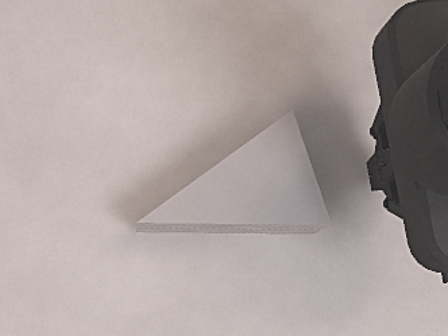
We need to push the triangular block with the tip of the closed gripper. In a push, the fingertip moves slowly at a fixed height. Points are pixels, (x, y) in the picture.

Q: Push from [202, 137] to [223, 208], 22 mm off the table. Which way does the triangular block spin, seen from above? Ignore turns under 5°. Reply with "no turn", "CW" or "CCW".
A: CCW
